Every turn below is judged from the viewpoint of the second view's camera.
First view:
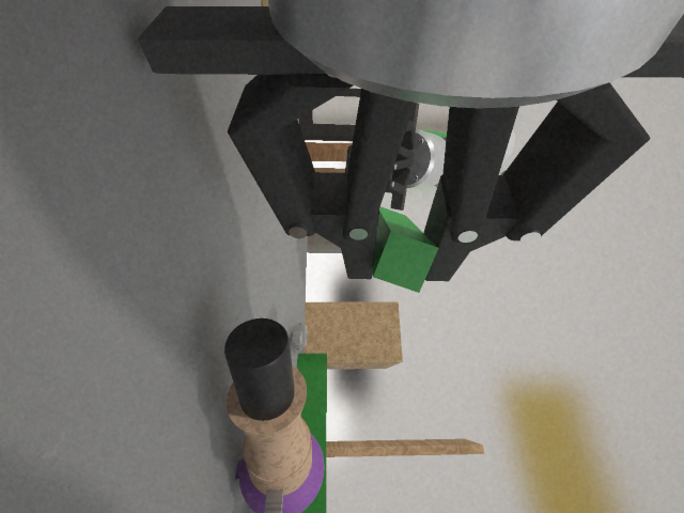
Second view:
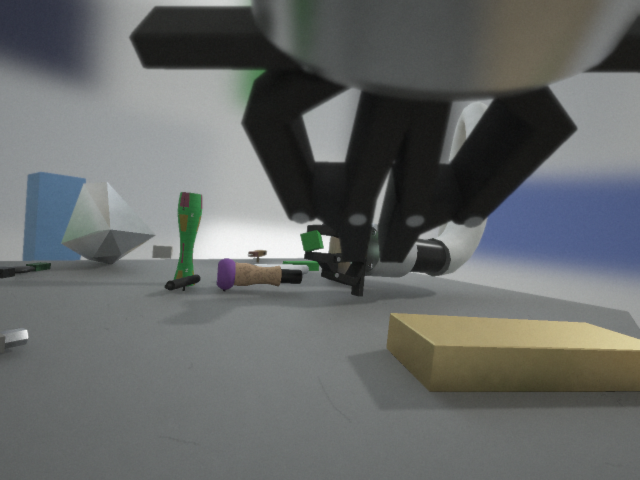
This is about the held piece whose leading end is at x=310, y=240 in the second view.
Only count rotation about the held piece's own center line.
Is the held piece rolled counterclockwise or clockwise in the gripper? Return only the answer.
Counterclockwise
